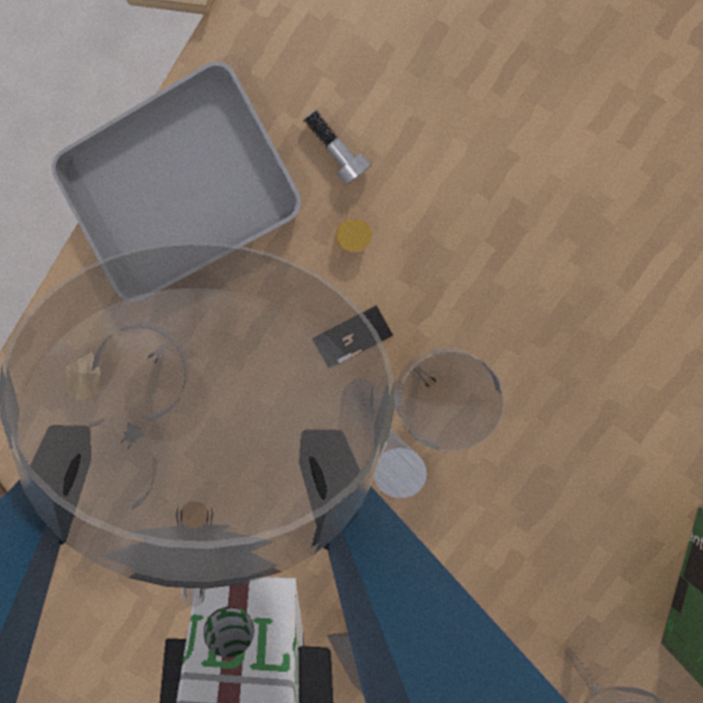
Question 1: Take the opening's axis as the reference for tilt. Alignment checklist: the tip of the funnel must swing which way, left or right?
right

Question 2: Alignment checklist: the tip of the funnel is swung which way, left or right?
left

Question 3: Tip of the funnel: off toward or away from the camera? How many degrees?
Away, 13°

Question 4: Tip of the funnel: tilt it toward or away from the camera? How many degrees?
Toward, 13°

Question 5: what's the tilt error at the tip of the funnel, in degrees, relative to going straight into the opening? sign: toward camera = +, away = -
-13°

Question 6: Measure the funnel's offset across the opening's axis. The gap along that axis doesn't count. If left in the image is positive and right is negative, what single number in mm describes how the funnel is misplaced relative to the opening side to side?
+5.7 mm

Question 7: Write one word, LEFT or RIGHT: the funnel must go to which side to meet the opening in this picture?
RIGHT

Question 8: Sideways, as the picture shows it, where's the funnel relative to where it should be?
Too far left

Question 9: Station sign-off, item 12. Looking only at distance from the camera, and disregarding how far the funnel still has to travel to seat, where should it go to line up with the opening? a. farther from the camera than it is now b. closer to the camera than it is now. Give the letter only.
b

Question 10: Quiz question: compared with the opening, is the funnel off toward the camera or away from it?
Away from it

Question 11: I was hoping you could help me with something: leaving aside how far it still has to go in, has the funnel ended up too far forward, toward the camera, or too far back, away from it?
back
